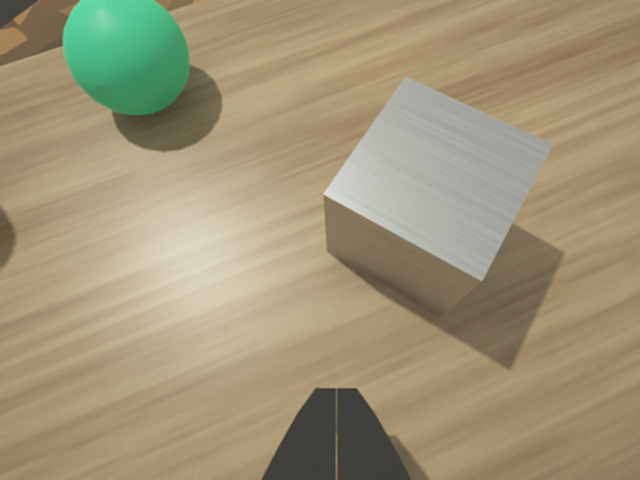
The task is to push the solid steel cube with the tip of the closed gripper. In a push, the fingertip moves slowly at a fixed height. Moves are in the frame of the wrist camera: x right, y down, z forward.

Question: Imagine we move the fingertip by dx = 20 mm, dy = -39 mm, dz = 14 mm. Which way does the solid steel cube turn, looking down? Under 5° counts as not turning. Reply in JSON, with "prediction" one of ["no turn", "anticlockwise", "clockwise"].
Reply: {"prediction": "no turn"}

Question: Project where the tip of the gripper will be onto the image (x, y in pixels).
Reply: (407, 248)

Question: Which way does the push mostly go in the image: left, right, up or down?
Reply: up

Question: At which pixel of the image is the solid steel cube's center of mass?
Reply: (423, 205)

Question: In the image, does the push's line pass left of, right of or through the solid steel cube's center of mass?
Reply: Through it

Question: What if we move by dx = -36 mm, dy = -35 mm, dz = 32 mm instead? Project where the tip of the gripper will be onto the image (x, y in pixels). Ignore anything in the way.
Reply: (217, 259)

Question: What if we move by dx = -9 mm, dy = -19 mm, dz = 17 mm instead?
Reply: (302, 317)

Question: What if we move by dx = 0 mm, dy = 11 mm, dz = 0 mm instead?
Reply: (336, 458)
